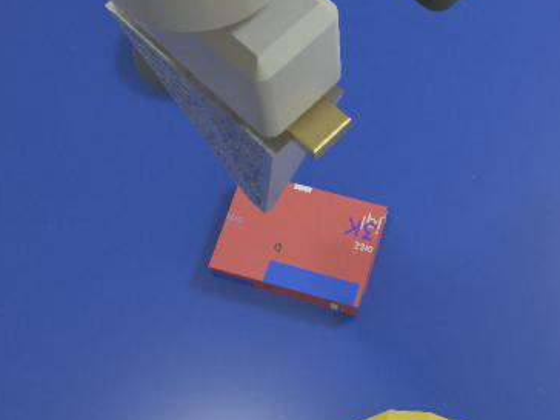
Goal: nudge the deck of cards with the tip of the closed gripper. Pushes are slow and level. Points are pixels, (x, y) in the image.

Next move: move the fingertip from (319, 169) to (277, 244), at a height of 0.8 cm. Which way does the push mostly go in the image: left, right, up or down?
down

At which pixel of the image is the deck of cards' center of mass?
(299, 241)

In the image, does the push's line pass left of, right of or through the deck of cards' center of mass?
Left of it

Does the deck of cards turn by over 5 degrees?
Yes.
